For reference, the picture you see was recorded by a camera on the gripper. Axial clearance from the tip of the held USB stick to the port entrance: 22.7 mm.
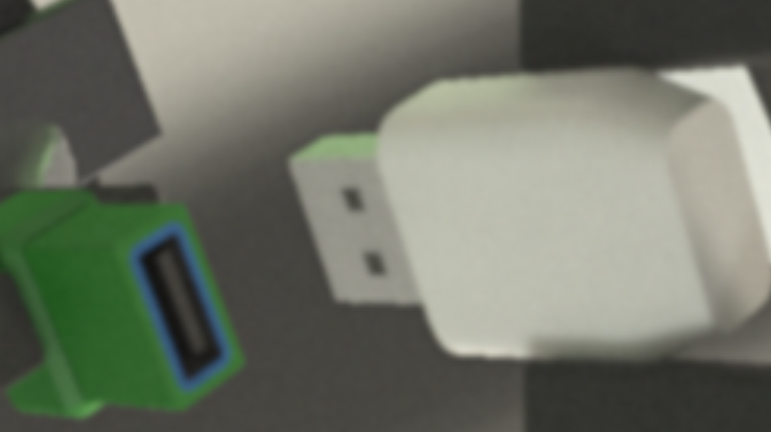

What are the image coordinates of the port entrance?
[181, 307]
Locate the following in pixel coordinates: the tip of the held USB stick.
[329, 219]
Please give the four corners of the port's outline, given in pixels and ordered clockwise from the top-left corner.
[136, 256], [175, 230], [224, 356], [186, 383]
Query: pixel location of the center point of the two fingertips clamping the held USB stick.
[561, 217]
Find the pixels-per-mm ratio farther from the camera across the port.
8.8
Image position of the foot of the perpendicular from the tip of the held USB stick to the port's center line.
[368, 314]
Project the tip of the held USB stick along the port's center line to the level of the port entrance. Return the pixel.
[142, 221]
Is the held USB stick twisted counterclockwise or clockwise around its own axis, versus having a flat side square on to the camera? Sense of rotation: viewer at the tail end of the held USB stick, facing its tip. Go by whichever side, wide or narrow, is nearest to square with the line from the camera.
counterclockwise
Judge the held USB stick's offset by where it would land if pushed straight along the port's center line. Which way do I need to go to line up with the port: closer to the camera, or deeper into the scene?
Deeper into the scene.
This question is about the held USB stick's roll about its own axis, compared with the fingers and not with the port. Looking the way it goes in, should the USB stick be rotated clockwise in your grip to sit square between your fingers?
Yes
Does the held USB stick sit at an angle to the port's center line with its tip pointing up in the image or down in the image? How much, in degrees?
0 deg
